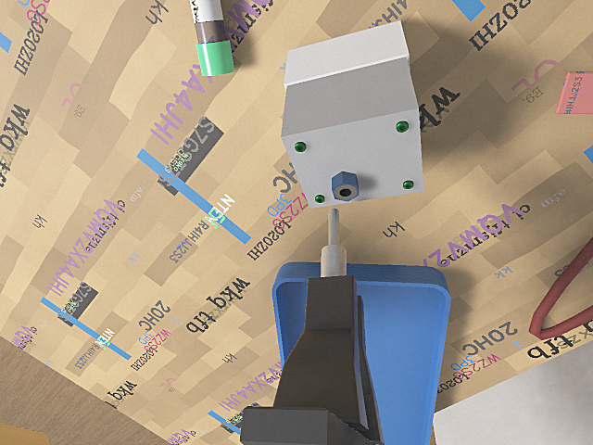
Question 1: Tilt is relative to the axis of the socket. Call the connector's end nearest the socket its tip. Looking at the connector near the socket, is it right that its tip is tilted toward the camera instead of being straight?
Yes
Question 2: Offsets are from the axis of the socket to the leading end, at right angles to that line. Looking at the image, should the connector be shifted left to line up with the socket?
No
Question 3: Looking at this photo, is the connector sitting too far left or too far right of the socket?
It's sitting too far left.
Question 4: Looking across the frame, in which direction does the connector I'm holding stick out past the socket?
To the left.
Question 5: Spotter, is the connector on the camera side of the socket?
No
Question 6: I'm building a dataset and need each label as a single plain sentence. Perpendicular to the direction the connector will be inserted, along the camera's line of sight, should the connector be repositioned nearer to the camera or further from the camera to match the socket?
It should be repositioned nearer to the camera.
